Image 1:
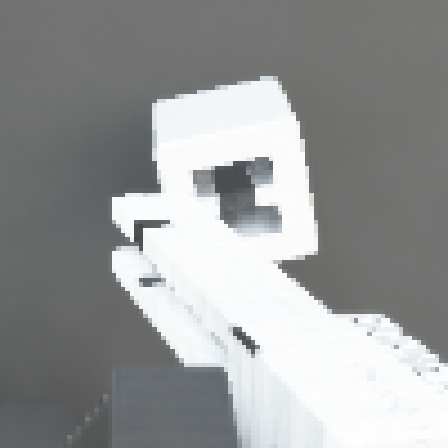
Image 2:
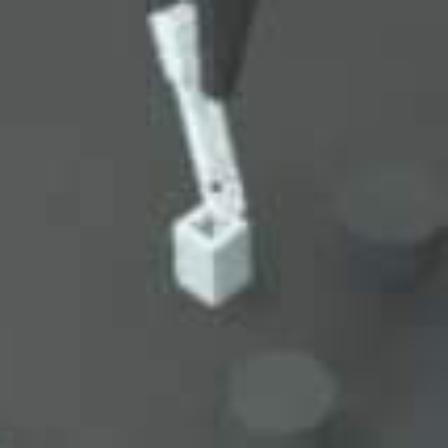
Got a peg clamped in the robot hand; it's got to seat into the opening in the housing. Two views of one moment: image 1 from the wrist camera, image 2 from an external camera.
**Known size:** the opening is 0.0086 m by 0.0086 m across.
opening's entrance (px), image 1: (237, 201)
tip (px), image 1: (150, 232)
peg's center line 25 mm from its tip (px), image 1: (224, 309)
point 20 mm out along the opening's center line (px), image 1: (252, 262)
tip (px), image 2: (226, 211)
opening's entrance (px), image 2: (210, 224)
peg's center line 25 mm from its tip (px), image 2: (207, 133)
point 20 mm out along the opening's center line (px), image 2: (207, 170)
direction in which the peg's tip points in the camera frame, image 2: [0.19, 0.87, 0.45]
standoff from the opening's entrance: 12.2 mm
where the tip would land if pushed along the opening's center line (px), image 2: (228, 244)
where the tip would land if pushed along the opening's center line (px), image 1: (148, 197)
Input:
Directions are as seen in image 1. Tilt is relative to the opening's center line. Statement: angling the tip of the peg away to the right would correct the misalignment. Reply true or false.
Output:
true
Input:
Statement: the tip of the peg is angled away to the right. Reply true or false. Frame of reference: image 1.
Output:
false
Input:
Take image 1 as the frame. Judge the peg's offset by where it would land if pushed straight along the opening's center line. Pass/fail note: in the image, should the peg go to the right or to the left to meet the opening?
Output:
To the right
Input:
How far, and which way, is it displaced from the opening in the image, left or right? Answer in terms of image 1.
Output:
9.3 mm left
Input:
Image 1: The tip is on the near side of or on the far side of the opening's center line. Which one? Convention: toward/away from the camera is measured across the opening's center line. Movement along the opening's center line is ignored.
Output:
near side
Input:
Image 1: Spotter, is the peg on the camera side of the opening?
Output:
Yes
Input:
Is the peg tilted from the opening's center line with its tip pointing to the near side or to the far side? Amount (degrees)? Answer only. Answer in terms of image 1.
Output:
0.6 degrees to the far side
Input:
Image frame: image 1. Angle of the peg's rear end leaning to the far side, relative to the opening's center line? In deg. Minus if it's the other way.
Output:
-0.6
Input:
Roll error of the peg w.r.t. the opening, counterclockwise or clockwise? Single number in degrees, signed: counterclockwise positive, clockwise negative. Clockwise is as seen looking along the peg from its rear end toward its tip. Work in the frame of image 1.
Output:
-12.0
